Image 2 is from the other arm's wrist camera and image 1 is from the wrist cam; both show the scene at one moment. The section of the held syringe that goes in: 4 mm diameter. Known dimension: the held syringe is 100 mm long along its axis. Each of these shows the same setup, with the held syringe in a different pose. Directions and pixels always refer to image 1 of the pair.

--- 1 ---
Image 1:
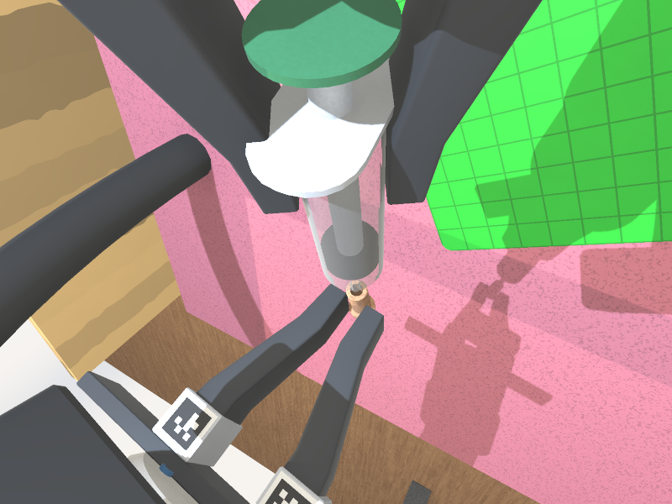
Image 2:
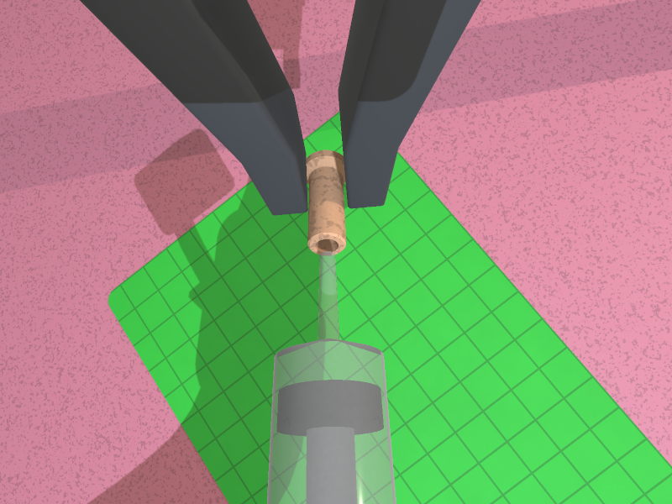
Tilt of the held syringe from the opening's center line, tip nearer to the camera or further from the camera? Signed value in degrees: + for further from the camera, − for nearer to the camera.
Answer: -3
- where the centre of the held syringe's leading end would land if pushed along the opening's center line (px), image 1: (356, 289)
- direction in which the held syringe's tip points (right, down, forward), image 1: [0.09, 0.46, 0.88]

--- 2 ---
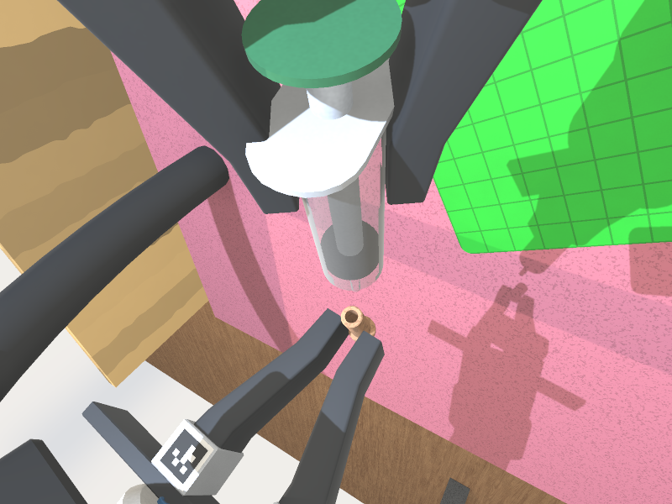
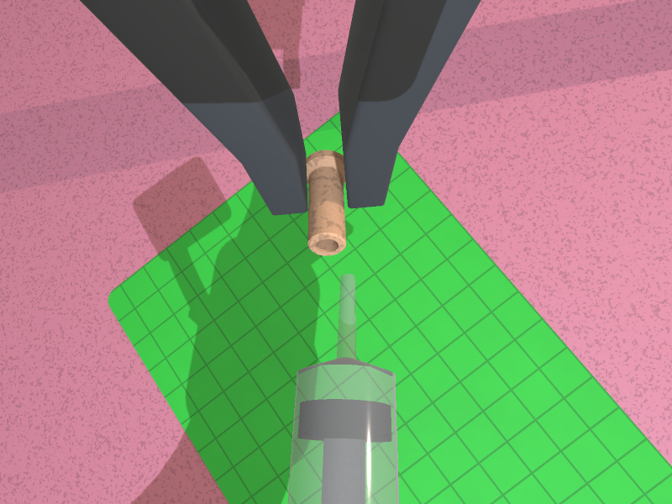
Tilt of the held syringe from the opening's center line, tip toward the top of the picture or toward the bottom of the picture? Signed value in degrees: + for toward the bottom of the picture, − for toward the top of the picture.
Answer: 5
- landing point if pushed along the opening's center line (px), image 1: (356, 289)
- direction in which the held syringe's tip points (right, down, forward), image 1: [0.09, 0.46, 0.88]

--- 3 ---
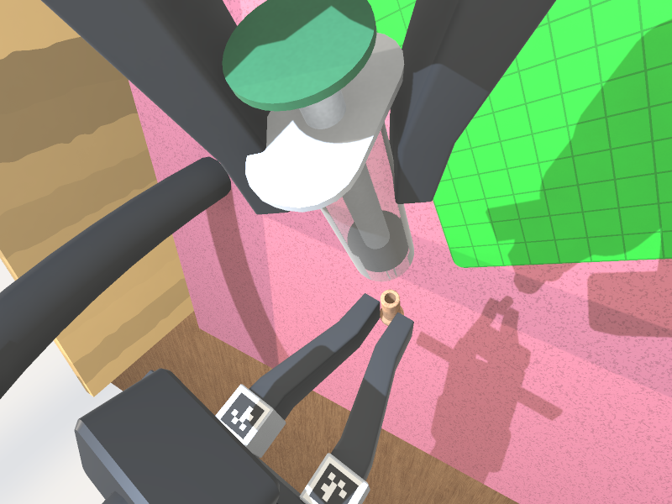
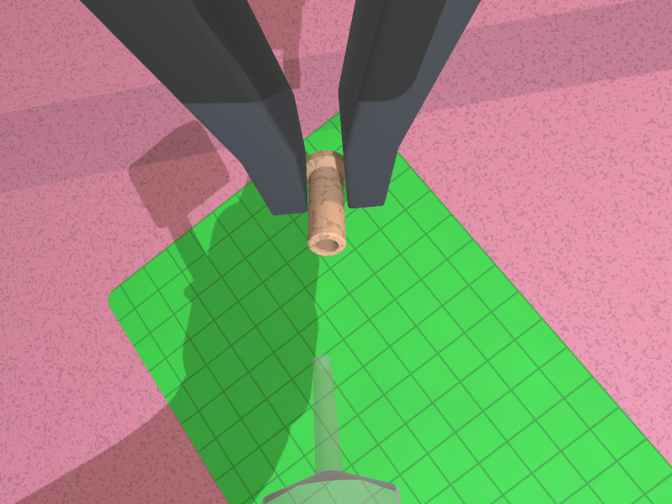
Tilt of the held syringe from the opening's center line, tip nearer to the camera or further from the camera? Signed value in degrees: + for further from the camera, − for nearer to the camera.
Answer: 2
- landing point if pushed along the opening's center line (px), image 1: (394, 297)
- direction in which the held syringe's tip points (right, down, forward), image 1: [0.26, 0.39, 0.88]

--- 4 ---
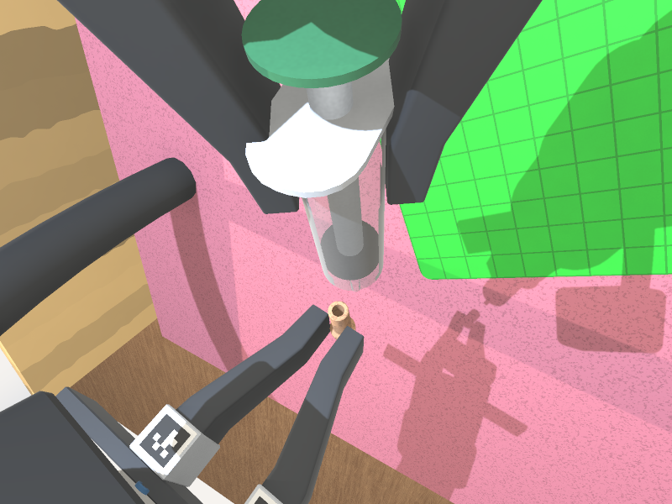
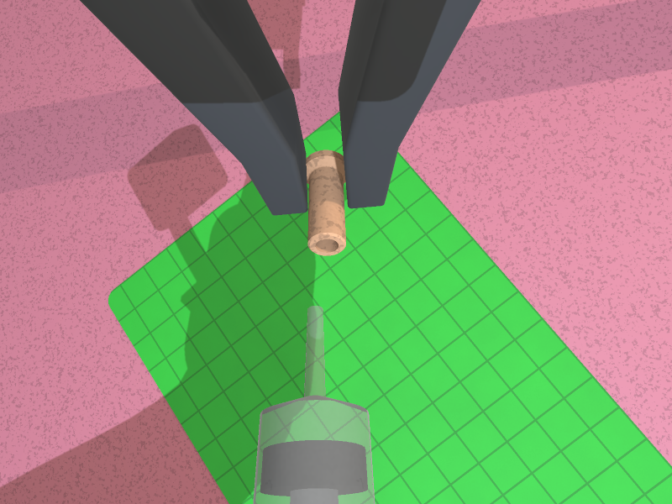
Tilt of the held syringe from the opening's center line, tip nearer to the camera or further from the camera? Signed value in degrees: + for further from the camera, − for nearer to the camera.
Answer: 0
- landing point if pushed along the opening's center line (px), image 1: (357, 298)
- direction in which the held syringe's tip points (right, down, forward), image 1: [0.09, 0.46, 0.88]
